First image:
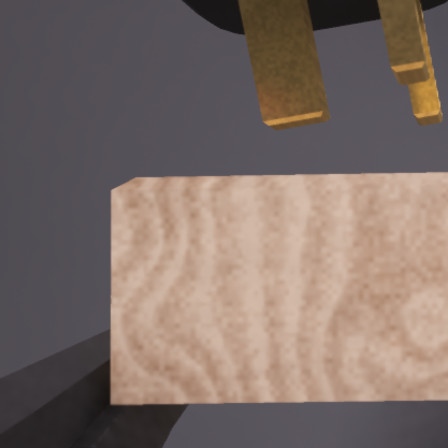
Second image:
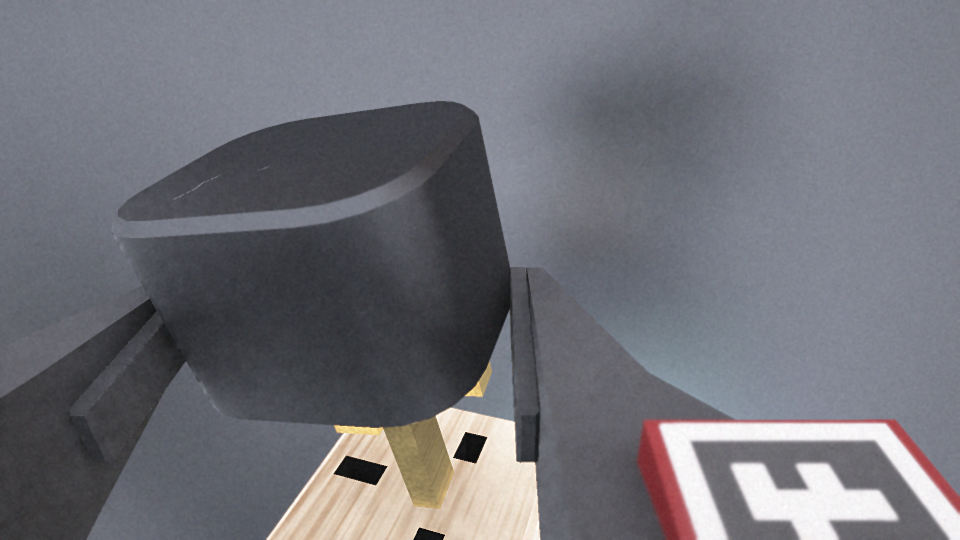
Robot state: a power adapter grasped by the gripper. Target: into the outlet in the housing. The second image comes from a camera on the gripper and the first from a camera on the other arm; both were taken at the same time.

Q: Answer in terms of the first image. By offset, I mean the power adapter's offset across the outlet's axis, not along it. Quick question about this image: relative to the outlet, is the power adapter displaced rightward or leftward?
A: It's displaced rightward.
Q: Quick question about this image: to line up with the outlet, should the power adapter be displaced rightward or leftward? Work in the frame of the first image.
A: It should be displaced leftward.
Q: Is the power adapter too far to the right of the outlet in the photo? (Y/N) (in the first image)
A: Y
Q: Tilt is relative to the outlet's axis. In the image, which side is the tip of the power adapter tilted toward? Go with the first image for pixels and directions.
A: Right
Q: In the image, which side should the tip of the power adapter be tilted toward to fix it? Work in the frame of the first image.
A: Left
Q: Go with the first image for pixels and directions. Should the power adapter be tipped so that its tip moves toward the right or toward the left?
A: Its tip should move toward the left.
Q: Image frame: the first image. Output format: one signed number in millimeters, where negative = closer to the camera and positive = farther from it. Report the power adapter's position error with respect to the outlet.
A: -1
